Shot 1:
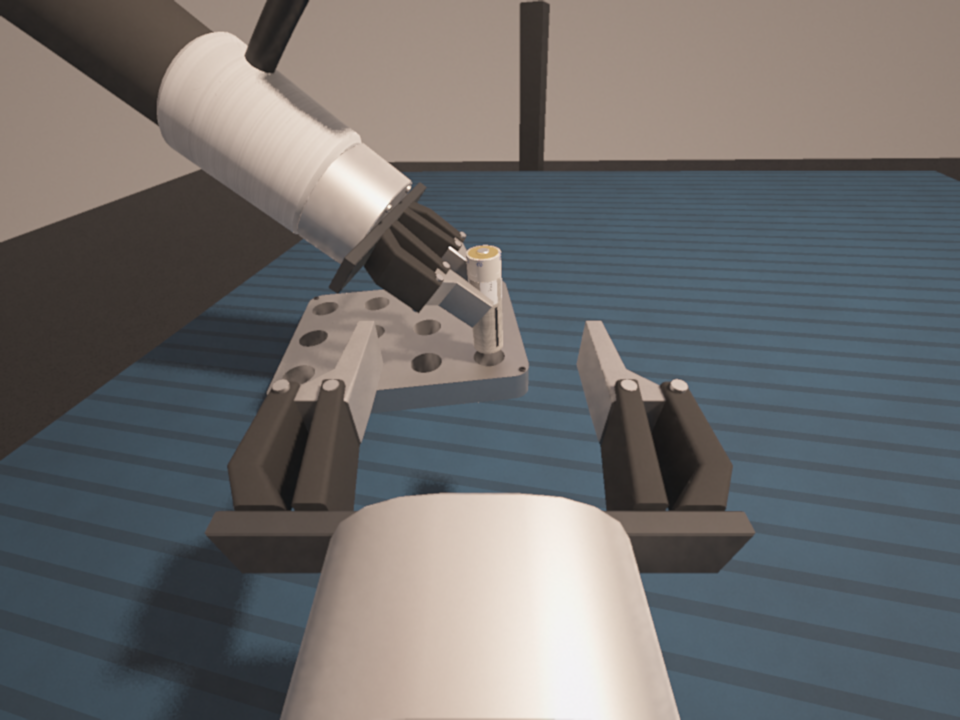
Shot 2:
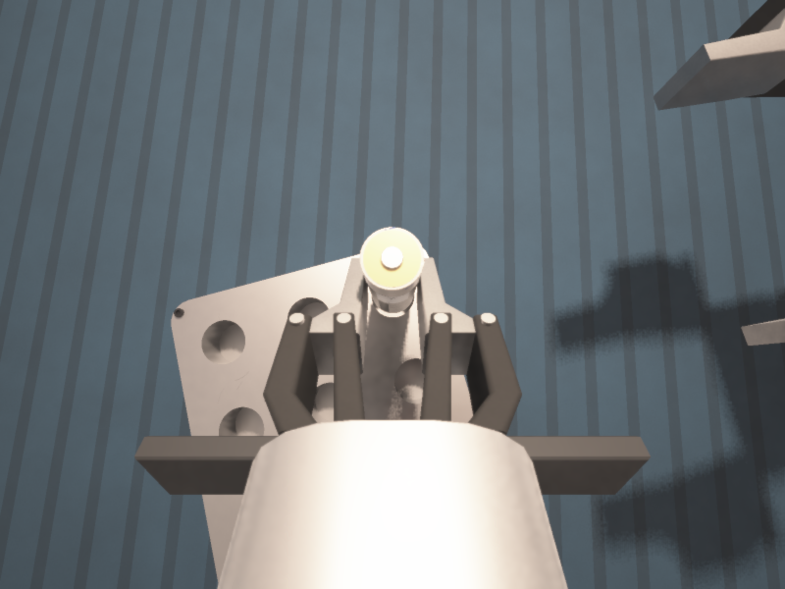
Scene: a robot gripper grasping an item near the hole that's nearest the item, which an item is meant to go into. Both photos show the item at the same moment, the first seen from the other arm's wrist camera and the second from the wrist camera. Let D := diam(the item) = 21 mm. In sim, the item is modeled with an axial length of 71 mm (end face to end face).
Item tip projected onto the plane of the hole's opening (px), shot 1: [489, 356]

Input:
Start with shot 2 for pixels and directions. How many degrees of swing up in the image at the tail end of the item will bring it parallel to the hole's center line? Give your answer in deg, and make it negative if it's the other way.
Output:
0

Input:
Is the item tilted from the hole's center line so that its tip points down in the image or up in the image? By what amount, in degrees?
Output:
0 deg

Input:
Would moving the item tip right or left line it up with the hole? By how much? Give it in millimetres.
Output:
Right, 0.1 mm
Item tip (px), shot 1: [488, 345]
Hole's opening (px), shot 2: [392, 295]
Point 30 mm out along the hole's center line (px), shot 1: [487, 322]
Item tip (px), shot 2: [392, 292]
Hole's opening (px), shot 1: [489, 356]
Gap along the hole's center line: 10.3 mm
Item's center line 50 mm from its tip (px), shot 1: [484, 281]
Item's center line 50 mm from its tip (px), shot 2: [392, 271]
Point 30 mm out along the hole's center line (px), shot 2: [393, 285]
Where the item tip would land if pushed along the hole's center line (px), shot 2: [392, 296]
